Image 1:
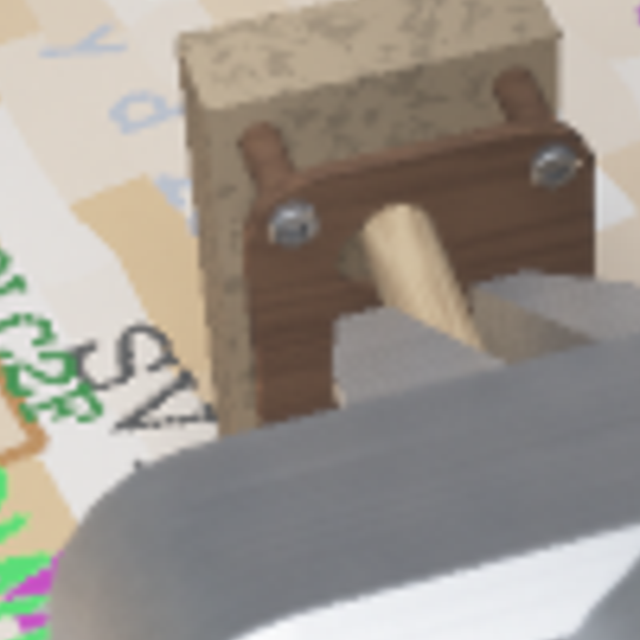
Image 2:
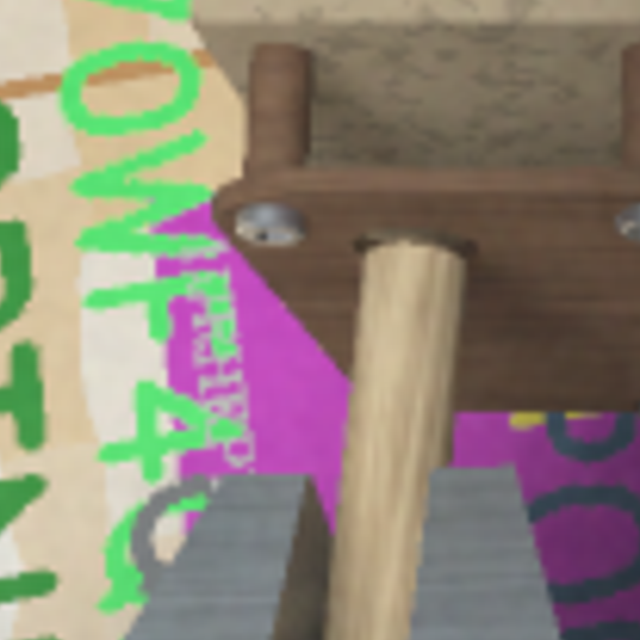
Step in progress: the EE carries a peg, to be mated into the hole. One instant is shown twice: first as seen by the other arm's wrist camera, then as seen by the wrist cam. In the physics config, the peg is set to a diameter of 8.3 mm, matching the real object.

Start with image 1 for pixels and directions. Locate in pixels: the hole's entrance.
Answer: (382, 255)

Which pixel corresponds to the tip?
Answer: (394, 231)

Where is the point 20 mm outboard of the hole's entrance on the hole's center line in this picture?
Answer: (434, 375)

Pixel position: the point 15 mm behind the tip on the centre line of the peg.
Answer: (428, 313)

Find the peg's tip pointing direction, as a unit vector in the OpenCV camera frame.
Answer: [-0.24, -0.68, 0.70]

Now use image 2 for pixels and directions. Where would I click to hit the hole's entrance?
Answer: (416, 248)

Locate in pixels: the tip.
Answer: (417, 253)

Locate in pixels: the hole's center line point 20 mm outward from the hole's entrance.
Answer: (408, 481)

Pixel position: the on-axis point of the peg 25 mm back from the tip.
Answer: (387, 557)

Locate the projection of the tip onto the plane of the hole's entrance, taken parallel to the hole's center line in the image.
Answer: (418, 227)

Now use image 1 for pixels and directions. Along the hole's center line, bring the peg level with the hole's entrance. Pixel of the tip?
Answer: (388, 218)

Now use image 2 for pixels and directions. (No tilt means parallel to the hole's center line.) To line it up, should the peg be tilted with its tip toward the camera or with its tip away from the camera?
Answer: Tilt it 5° with its tip toward the camera.

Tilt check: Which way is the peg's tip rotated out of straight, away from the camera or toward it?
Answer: The tip is rotated 5° away from the camera.

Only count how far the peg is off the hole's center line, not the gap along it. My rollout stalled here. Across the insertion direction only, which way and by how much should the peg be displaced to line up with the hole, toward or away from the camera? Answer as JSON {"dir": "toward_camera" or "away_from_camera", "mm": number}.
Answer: {"dir": "away_from_camera", "mm": 5.3}
